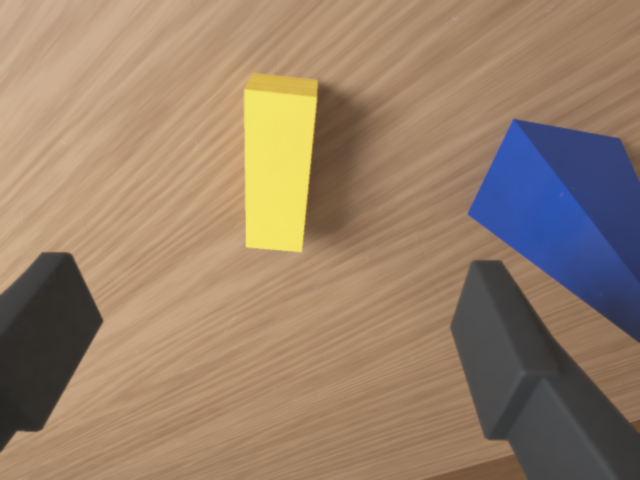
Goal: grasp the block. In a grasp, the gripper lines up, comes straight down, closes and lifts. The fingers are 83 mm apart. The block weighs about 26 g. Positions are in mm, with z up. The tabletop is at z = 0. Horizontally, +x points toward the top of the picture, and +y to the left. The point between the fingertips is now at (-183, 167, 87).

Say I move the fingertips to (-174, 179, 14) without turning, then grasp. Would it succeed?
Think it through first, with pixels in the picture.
Open fingertips: (141, 124) and (376, 128)
Their height above the table: 14 mm
Way in: clear.
The fingers overlap it by 5 mm from their tips.
Width at the pads: 23 mm
Once gripped, the pads press on it head-on.
Weight: about 26 g
Center of mass: (279, 169), 20 mm horizontally from the middle of where it's gripped
The pads can hold that.
Answer: Yes.
